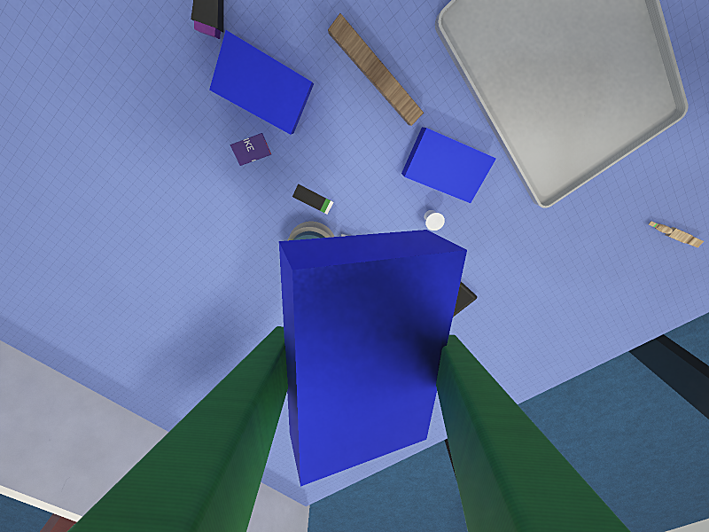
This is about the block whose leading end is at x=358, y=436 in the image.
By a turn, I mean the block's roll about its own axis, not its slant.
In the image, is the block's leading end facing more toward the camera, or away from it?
Away
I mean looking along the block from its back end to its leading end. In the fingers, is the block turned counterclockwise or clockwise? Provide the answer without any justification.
Counterclockwise
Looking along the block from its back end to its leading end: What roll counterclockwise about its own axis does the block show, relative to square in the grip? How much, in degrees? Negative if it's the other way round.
25
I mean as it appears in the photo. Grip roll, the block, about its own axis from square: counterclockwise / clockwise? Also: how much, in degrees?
Counterclockwise, 25°
